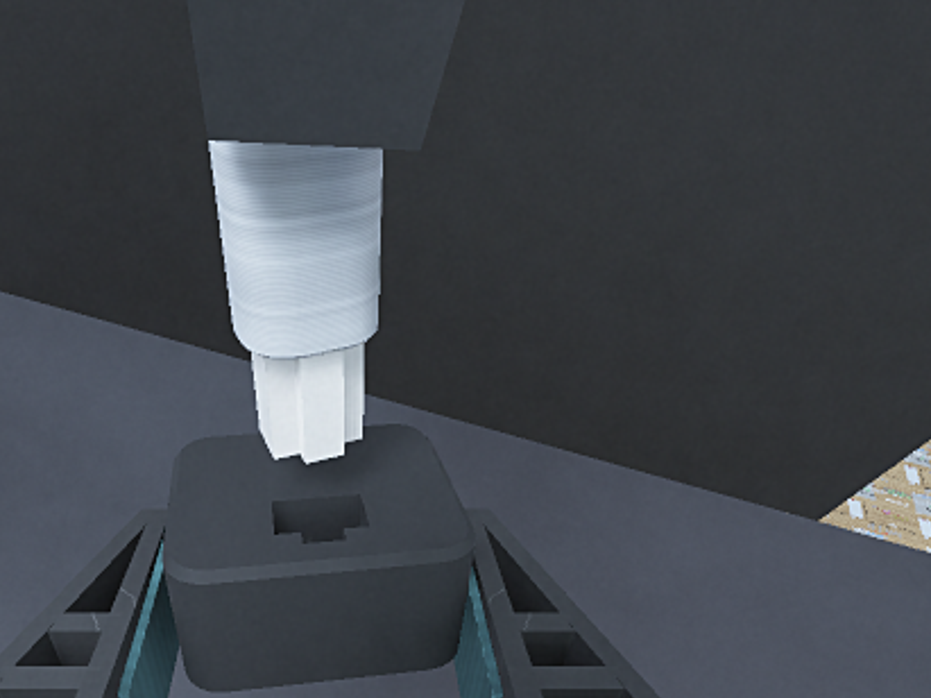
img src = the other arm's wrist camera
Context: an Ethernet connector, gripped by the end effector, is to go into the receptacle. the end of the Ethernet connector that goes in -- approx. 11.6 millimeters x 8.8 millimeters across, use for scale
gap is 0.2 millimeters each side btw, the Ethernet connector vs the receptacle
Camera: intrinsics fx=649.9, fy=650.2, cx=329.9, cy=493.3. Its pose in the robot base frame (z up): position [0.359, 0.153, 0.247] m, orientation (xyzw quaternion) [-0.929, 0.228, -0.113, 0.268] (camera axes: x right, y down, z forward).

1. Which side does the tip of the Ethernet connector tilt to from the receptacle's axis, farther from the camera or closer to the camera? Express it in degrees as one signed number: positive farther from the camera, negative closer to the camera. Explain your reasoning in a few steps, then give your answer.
Tip at [310, 435]
30 mm back along its center line: [297, 186]
If it were straight, that would be at [303, 178]
The difference has a component of 5.9 px closer to the camera
At about 1.98 px/mm, that's 5.9 / 1.98 = 3.0 mm
Its rear end leans asin(3.0 / 30) = 6° that way, so its tip points farther from the camera
Final answer: +6

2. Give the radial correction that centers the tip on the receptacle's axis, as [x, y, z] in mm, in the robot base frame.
[-1.8, -4.9, 2.0]

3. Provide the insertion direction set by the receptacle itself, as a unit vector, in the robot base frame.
[-0.09, -0.35, -0.93]

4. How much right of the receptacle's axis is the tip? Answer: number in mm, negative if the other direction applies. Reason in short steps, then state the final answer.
Tip at [310, 435], receptacle at [319, 513]
Gap along the axis ≈ 8.4 mm
Pushed straight in, it lands at [312, 488]
Its miss has a component of 6.2 px left
Scale that way ≈ 7.58 px/mm
Offset = 6.2 / 7.58 = 0.8 mm
Final answer: -0.8

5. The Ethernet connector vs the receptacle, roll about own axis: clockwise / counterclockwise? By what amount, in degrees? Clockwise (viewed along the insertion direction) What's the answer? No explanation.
13° counterclockwise

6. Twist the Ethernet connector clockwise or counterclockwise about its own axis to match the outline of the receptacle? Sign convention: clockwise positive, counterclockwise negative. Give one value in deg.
+13

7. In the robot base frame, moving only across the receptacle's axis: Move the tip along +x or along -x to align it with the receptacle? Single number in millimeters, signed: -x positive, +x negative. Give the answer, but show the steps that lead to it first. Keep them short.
Move right ≈ 0.8 mm, along [0.89, -0.45, 0.08]
Move farther from the camera ≈ -5.5 mm, along [0.45, 0.82, -0.35]
x: 0.8 × 0.89 + -5.5 × 0.45 = -1.8 mm
Final answer: +1.8

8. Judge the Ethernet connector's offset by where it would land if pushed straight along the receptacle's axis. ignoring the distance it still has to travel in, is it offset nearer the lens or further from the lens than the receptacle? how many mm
further from the lens, 5.5 mm

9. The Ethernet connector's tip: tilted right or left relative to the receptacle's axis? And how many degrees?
1° right

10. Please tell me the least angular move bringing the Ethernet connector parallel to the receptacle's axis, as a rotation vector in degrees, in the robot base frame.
[-5, 3, -1]

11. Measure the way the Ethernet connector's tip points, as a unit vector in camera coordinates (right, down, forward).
[0.02, 0.75, 0.66]

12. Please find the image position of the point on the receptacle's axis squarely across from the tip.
[318, 458]
